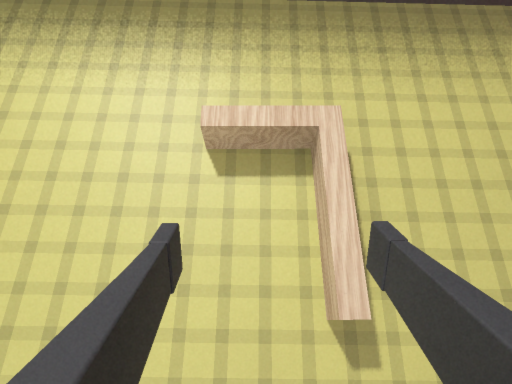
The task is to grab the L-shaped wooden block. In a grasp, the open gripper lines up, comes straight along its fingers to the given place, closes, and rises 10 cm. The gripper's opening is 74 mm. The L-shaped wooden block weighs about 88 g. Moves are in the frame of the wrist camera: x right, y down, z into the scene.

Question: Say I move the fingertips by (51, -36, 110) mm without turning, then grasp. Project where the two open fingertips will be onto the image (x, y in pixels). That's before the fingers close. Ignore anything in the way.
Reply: (285, 173) and (383, 172)

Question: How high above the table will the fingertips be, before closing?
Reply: 18 mm

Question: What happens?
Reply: It's held firmly, and lifts cleanly.
